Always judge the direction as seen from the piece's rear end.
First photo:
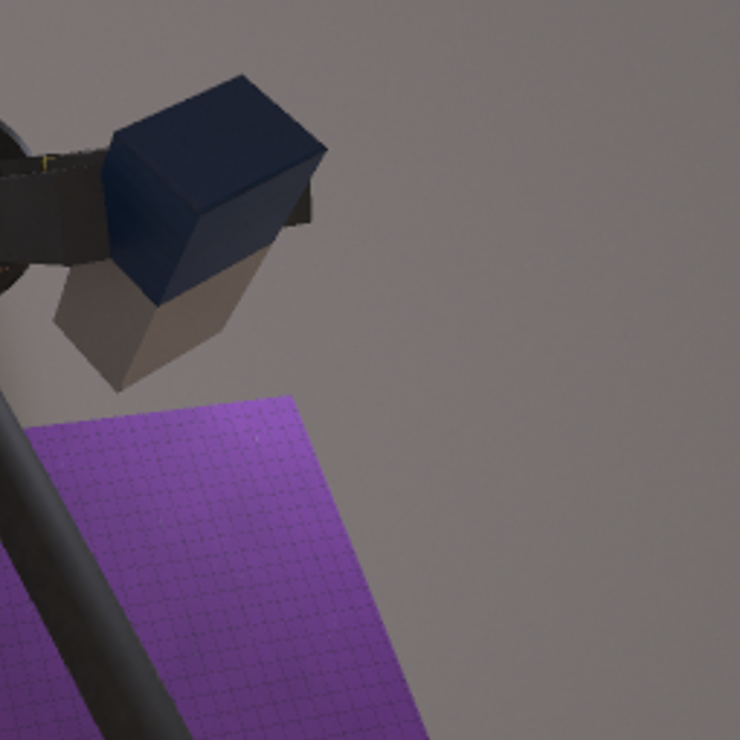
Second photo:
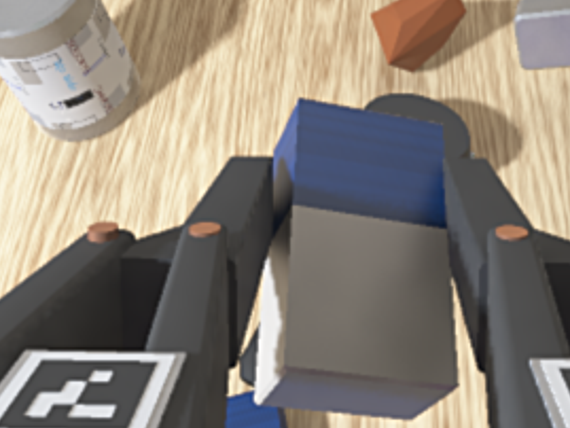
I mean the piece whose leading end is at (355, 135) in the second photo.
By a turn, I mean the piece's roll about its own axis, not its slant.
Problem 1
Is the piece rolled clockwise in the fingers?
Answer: yes
